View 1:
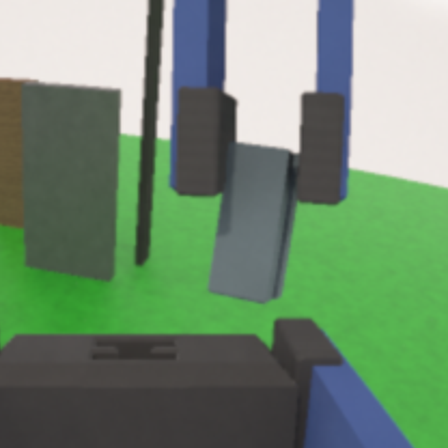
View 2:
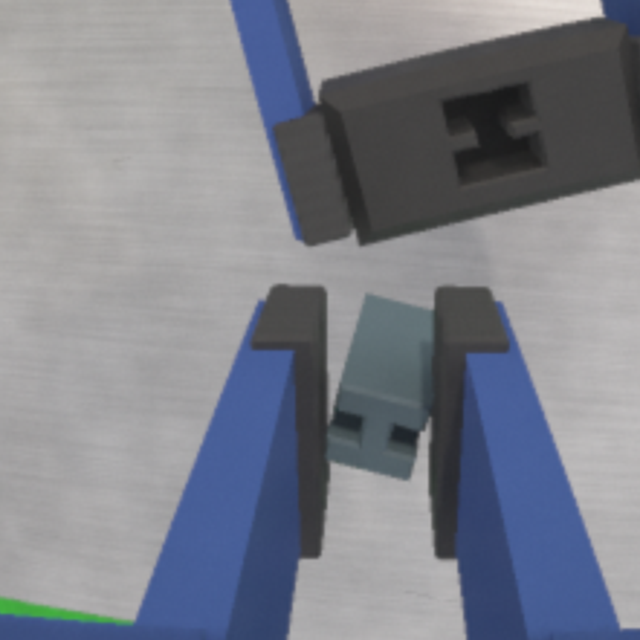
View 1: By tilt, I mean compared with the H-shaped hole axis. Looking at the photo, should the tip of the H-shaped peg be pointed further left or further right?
It should be pointed further right.
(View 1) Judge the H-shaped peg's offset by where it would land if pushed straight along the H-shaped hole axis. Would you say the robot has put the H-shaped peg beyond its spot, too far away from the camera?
Yes
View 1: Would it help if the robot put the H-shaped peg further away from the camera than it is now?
No
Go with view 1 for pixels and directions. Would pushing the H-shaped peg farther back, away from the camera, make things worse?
Yes
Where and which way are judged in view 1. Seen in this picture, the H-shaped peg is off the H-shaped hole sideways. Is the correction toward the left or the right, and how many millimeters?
Toward the left, 17.0 mm
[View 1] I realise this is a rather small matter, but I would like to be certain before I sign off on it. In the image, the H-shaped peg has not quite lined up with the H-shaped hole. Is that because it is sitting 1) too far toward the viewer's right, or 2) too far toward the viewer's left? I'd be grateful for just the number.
1
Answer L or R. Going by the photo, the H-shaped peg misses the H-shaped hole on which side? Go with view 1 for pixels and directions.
R
